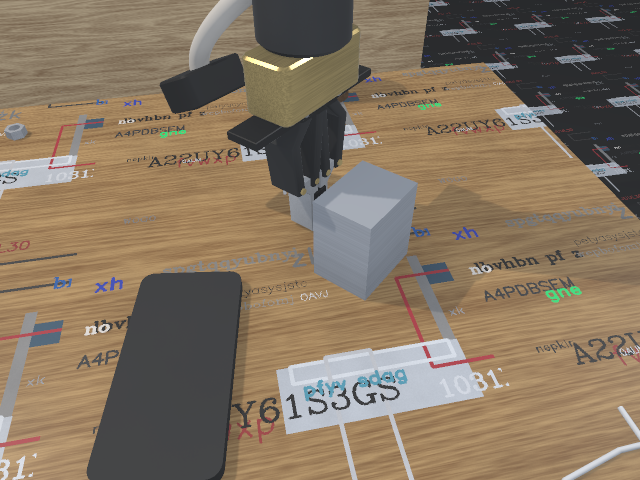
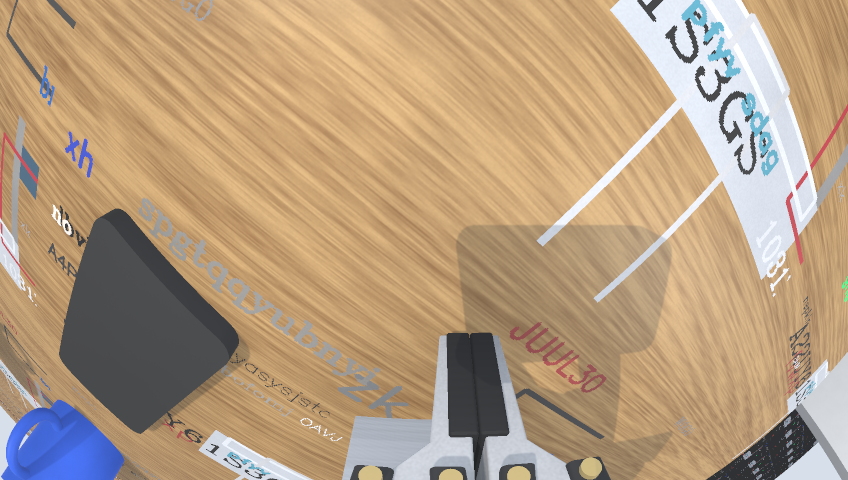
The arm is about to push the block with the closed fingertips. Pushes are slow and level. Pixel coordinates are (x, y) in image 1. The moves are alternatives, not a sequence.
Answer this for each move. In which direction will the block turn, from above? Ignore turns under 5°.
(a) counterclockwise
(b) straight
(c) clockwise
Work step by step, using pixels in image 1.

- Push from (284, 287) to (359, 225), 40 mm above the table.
Center of mass: (363, 229)
The line of the push goes through the center of mass.
That leaves almost no lever to turn it.
Answer: b

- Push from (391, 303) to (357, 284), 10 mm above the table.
Center of mass: (363, 229)
Looking along the push, its line passes 27 mm left of the center of mass.
Pushing on the left turns it clockwise.
Answer: c
